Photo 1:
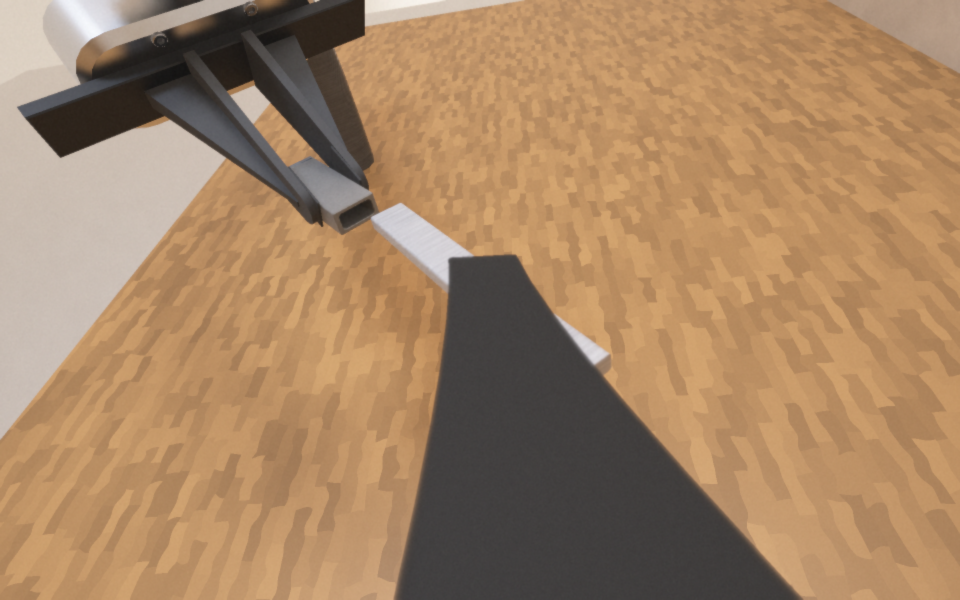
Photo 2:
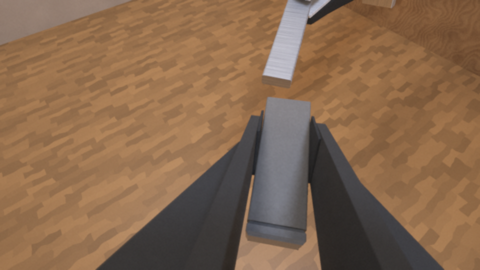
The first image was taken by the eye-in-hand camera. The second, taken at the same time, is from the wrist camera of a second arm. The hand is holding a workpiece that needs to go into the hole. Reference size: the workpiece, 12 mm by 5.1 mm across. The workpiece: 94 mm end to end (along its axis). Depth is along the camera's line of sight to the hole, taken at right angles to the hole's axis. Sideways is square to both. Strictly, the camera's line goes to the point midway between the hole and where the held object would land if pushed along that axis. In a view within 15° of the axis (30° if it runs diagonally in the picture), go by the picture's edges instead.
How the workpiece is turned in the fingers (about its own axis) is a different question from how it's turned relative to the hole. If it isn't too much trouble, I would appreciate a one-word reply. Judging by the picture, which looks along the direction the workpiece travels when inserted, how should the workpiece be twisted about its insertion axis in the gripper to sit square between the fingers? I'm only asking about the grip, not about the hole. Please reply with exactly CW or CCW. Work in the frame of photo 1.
CW
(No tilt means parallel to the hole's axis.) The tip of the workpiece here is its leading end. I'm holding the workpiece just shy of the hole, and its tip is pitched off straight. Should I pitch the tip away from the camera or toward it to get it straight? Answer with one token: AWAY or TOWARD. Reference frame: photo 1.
TOWARD
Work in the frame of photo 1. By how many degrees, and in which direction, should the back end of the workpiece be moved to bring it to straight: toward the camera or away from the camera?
6.2°, away from the camera
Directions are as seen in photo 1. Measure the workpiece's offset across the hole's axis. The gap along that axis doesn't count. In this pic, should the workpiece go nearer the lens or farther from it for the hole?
Nearer
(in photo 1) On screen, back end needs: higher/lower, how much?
Higher, 3.7°
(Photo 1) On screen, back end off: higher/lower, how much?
Lower, 3.7°
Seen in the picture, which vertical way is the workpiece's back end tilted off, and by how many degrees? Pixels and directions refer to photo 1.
Down, 3.7°
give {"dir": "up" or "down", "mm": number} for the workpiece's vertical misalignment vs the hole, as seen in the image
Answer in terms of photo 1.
{"dir": "up", "mm": 5.1}
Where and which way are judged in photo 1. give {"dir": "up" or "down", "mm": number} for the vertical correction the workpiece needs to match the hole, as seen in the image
{"dir": "down", "mm": 5.1}
